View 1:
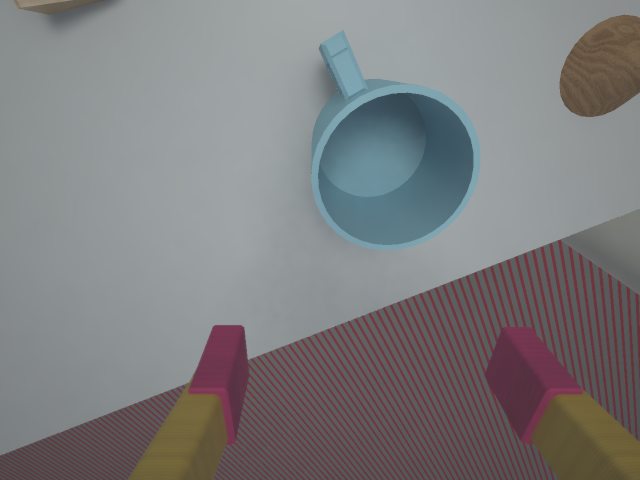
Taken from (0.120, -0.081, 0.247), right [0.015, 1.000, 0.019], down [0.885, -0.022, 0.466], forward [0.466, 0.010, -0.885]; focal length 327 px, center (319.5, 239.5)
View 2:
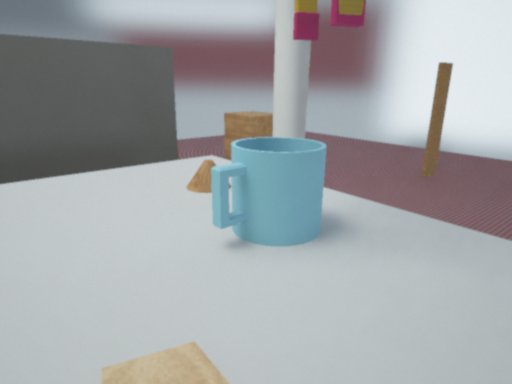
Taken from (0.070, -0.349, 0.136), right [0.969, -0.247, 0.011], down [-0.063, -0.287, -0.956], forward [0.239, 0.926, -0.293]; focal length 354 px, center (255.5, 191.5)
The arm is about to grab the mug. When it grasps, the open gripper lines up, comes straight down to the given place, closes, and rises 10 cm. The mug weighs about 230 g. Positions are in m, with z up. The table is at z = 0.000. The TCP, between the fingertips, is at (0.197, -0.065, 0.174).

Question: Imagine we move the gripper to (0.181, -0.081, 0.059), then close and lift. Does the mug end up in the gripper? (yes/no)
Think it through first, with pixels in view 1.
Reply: Open fingertips: (251, 181) and (378, 183)
Their height above the table: 0.059 m
Way in: clear.
The fingers overlap it by 0.024 m from their tips.
Width at the pads: 0.008 m
Once gripped, the pads press on it head-on.
Weight: about 230 g
Center of mass: (375, 147), 0.040 m horizontally from the middle of where it's gripped
The pads can hold that.
Answer: yes
